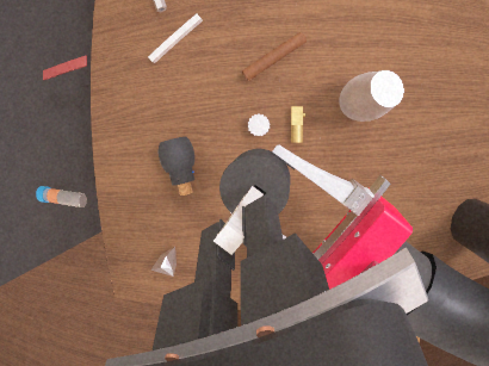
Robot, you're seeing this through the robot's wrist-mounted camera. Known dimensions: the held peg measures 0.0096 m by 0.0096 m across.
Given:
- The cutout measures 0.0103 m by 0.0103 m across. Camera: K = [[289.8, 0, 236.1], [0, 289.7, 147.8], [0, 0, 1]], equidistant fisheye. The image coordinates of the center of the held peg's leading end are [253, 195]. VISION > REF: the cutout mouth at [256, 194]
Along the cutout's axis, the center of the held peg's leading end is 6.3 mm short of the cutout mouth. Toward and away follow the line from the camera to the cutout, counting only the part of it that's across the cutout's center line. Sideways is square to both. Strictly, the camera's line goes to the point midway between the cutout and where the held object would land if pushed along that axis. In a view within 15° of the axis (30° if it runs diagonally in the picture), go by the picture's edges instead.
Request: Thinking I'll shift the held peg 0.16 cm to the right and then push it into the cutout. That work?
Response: Not yet. Tilt the held peg's tail end 6.2 degrees away from the viewer, pivoting on its leading end. Then make that move, and slide it straight in.
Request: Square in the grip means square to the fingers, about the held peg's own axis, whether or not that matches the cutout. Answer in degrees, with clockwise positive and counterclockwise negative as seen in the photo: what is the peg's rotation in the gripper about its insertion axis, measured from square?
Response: -19.7°
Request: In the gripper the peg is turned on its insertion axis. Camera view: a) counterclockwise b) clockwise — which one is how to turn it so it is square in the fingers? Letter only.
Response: b
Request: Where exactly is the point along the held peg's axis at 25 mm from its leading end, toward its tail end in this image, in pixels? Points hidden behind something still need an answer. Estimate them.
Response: [248, 204]
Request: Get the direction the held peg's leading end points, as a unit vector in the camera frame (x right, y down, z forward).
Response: [0.17, -0.05, 0.98]
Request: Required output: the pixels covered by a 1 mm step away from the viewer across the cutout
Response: 1.3
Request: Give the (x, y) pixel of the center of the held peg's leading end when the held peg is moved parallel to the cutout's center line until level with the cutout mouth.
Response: [254, 192]
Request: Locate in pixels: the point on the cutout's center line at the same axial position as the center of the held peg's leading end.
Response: [255, 196]
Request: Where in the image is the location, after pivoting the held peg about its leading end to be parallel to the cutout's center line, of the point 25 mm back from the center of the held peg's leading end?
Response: [247, 207]
